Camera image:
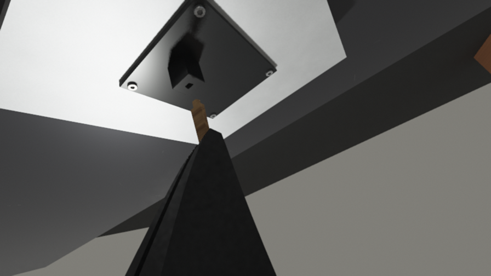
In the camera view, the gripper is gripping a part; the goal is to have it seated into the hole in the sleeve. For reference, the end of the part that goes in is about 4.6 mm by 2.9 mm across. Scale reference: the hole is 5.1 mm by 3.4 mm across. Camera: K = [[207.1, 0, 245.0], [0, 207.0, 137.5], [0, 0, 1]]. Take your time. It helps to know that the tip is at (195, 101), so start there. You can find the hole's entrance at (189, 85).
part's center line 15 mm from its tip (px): (200, 121)
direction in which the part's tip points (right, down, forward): [-0.29, -0.86, 0.41]
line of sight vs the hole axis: 49 degrees
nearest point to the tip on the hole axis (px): (193, 100)
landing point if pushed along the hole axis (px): (191, 86)

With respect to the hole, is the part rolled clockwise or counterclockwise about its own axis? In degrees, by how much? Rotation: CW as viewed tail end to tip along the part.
Can't tell exactly from this view: probably between 33 degrees clockwise and 13 degrees counterclockwise. I'd look again from closer, or from another side.

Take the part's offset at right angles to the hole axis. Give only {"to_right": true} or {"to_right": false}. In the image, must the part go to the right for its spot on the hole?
{"to_right": false}

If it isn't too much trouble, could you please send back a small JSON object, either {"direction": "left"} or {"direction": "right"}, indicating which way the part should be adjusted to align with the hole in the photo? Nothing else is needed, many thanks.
{"direction": "left"}
